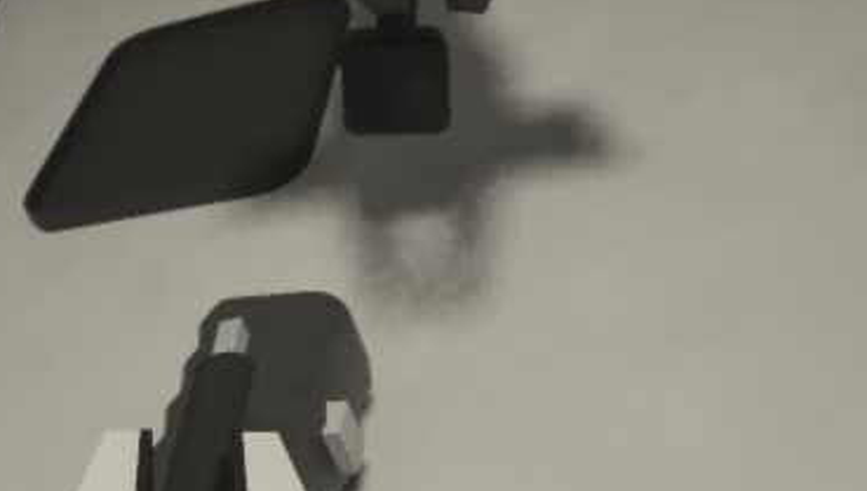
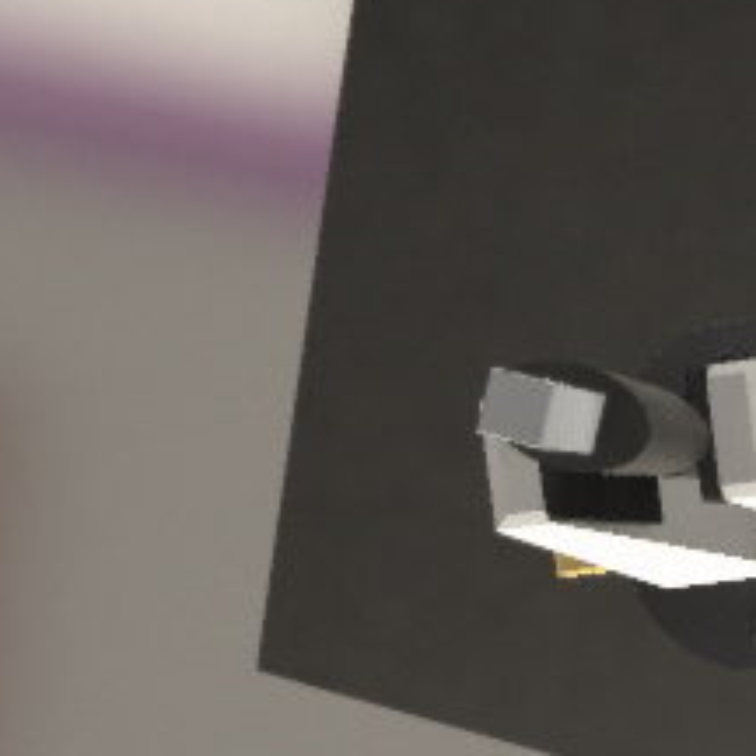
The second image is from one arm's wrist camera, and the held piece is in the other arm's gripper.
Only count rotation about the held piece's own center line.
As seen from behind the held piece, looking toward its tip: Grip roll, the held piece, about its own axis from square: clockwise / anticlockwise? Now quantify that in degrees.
22.2 deg anticlockwise
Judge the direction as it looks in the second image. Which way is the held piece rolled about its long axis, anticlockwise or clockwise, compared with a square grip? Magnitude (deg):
22.2 deg clockwise
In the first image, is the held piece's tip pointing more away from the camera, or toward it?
Away
